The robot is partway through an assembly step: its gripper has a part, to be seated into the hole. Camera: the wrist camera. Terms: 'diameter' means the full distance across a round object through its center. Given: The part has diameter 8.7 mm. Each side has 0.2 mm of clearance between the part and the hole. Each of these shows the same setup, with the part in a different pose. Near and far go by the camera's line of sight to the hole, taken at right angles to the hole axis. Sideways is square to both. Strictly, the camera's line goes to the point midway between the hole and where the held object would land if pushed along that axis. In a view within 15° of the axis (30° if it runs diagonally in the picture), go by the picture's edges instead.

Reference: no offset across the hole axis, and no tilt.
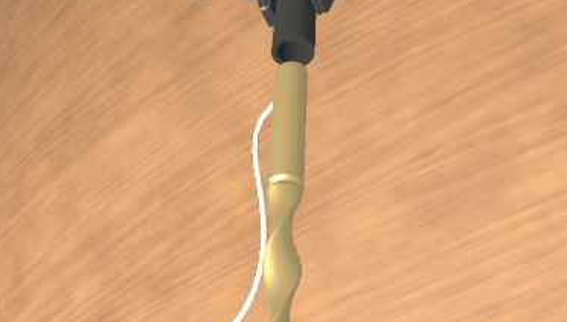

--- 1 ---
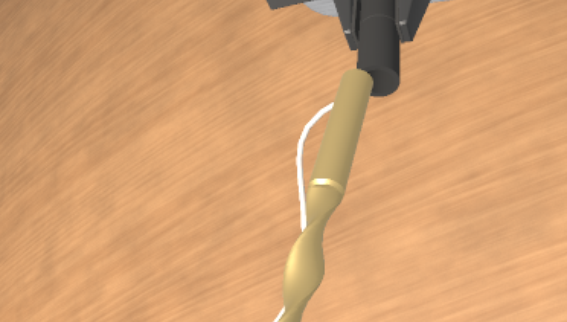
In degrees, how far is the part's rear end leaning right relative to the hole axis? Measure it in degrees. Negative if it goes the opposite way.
-8
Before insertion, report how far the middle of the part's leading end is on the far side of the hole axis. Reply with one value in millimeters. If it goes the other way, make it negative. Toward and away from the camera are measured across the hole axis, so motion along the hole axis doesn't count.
-2.6
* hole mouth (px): (377, 81)
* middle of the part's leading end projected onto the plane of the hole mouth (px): (358, 73)
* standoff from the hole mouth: 2.2 mm

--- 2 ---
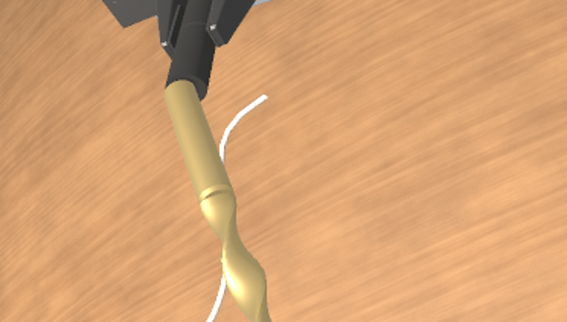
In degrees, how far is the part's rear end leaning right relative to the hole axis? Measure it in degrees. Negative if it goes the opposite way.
20
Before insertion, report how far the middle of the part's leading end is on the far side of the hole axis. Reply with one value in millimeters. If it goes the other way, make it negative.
-4.6
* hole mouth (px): (186, 89)
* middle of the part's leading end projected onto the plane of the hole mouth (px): (181, 77)
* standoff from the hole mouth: 5.3 mm

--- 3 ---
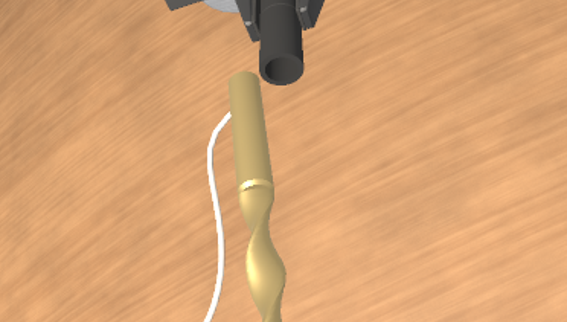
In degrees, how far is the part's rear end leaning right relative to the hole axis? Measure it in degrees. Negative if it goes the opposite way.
5
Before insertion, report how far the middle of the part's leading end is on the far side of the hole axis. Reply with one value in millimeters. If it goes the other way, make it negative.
2.7
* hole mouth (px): (281, 69)
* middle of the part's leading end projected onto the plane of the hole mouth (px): (243, 77)
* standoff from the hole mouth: 1.5 mm

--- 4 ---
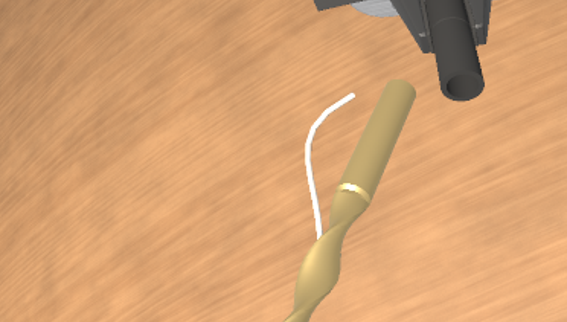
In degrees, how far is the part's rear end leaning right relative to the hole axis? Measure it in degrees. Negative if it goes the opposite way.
-19
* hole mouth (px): (462, 86)
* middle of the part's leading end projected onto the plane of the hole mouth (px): (401, 85)
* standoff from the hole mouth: 1.8 mm
